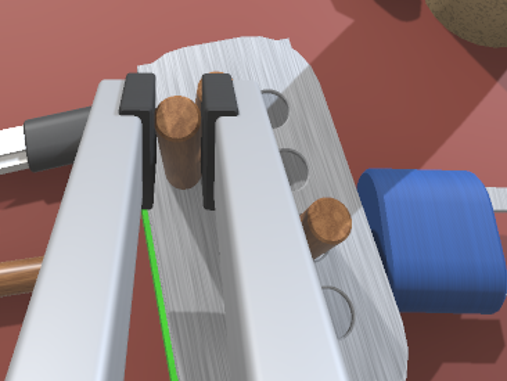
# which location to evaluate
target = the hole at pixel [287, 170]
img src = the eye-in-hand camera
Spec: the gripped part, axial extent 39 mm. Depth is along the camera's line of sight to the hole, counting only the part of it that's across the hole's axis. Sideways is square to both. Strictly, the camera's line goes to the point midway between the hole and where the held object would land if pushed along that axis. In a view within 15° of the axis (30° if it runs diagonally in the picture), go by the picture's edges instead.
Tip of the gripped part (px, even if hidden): (183, 170)
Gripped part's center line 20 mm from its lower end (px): (180, 147)
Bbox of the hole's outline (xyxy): [267, 149, 308, 191]
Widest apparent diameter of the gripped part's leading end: 33 px
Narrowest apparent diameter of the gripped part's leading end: 32 px
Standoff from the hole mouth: 0 mm
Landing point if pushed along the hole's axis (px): (183, 171)
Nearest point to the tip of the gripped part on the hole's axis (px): (288, 169)

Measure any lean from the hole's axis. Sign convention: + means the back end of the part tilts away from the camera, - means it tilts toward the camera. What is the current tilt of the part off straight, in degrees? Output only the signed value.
-2

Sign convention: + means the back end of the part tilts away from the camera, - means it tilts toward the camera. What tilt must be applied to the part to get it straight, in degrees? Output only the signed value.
+2

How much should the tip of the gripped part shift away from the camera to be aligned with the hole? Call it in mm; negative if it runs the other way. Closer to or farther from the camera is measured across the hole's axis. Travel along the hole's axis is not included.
+11

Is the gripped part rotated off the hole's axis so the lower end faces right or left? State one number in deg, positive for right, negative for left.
+3

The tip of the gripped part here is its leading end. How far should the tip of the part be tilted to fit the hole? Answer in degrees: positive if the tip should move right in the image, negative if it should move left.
-3°
